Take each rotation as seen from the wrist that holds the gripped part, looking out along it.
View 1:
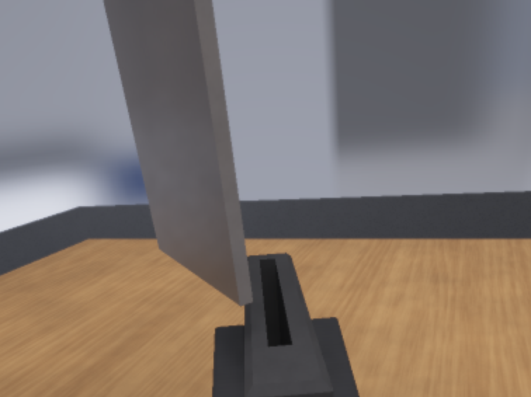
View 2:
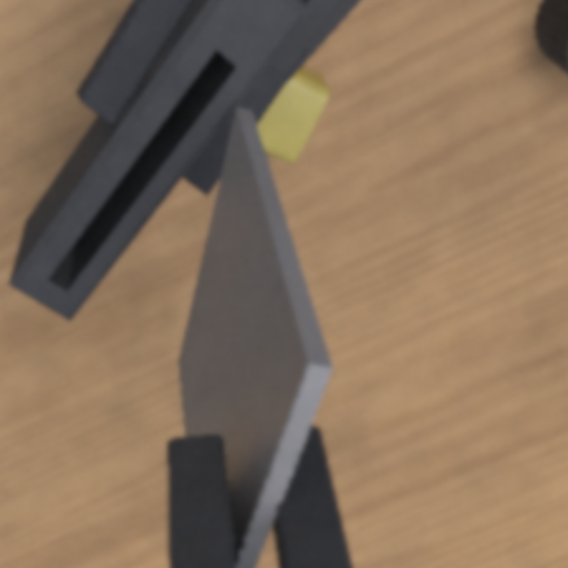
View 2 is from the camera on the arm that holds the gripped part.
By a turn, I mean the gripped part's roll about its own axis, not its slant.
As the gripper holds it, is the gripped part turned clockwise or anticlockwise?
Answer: clockwise
